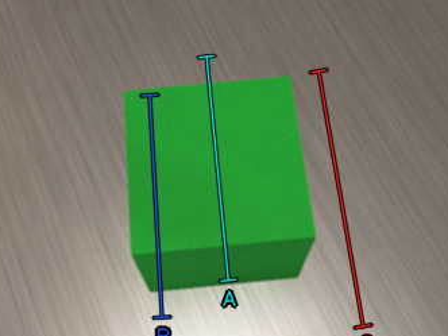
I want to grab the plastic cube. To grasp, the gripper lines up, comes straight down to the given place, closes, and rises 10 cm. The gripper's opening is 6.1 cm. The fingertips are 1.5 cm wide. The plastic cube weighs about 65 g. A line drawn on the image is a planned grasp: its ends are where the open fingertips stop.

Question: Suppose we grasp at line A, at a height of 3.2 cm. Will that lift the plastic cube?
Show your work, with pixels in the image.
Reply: Open fingertips: [206, 56] and [228, 280]
Way in: clear.
The fingers overlap it by 1.0 cm from their tips.
Width at the pads: 4.1 cm
Once gripped, the pads press on it head-on.
Weight: about 65 g
Center of mass: [216, 190], 0.1 cm horizontally from the middle of where it's gripped
The pads can hold that.
Answer: Yes.
